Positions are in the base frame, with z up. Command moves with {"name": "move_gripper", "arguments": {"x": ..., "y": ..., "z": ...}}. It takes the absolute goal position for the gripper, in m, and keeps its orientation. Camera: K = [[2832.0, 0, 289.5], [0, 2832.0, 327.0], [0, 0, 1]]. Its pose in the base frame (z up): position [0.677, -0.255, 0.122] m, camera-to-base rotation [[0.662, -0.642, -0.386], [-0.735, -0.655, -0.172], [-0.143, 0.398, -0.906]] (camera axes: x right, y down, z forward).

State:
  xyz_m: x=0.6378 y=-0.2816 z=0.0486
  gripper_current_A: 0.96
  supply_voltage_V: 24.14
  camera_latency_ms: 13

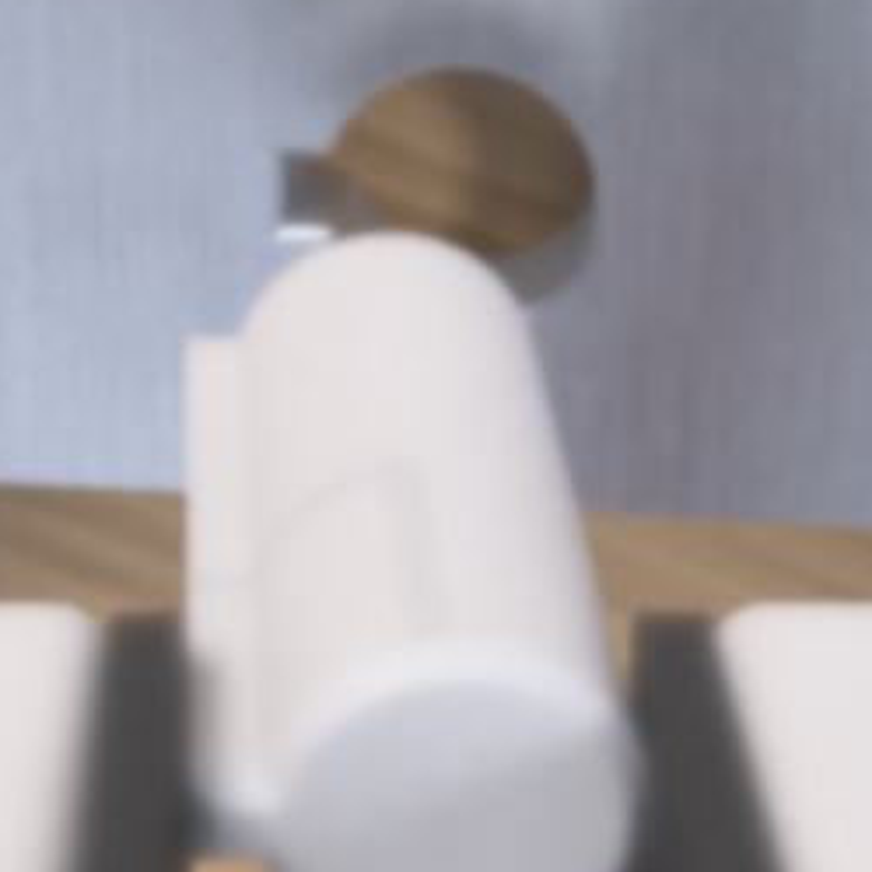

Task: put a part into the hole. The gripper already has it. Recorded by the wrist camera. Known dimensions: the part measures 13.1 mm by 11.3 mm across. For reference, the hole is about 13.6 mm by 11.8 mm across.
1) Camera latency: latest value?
13 ms
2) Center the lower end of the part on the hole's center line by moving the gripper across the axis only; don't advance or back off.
{"name": "move_gripper", "arguments": {"x": 0.6394, "y": -0.2822, "z": 0.0486}}
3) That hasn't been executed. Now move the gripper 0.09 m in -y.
{"name": "move_gripper", "arguments": {"x": 0.6378, "y": -0.3716, "z": 0.0486}}
